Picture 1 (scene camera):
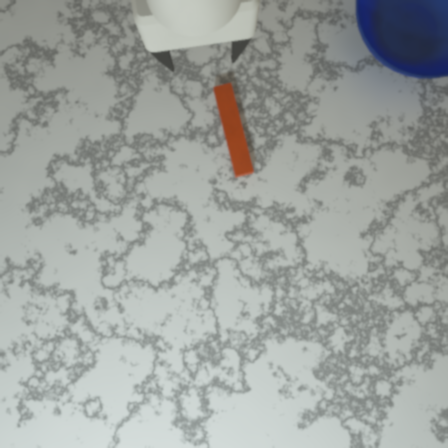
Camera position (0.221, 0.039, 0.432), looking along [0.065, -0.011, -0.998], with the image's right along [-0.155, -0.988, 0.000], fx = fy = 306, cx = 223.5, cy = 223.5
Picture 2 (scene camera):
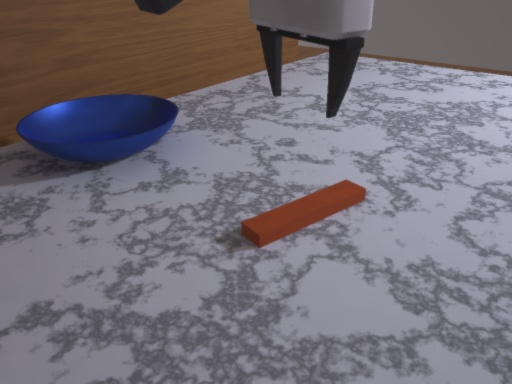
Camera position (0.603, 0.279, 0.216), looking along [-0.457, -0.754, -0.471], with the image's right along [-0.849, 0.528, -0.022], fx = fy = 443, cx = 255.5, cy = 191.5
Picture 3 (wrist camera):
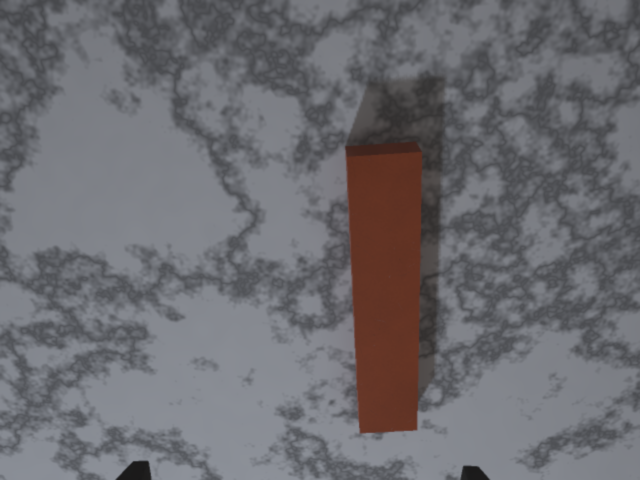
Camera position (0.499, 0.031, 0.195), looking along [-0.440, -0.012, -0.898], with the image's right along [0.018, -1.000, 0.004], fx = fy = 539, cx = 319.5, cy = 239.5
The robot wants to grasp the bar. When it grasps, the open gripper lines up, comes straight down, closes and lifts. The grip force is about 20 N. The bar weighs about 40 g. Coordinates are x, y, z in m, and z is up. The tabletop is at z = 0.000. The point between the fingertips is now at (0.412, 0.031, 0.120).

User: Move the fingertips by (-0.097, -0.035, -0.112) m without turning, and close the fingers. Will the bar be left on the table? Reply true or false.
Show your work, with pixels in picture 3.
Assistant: Open fingertips: (319, 420) and (450, 422)
Their height above the table: 0.007 m
Way in: clear.
The fingers overlap it by 0.006 m from their tips.
Width at the pads: 0.026 m
Once gripped, the pads press on it head-on.
Weight: about 40 g
Center of mass: (384, 302), 0.064 m horizontally from the middle of where it's gripped
The pads can hold that.
Answer: false
